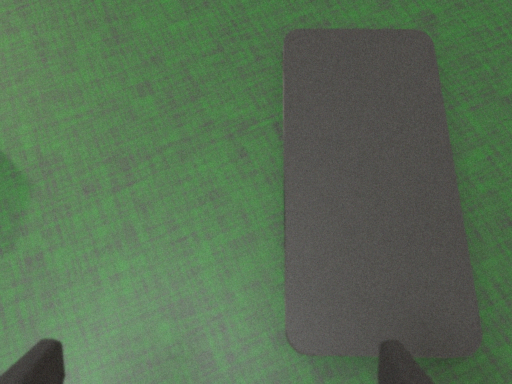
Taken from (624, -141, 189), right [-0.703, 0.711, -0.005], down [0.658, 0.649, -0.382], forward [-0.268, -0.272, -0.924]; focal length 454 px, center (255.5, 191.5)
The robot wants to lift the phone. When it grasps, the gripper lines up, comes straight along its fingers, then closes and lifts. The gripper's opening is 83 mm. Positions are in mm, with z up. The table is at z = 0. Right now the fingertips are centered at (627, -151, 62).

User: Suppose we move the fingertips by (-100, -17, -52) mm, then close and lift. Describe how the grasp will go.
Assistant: It's held firmly, and lifts cleanly.

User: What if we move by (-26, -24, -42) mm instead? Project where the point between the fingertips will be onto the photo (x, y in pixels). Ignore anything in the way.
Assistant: (235, 264)

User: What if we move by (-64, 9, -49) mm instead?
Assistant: (363, 260)
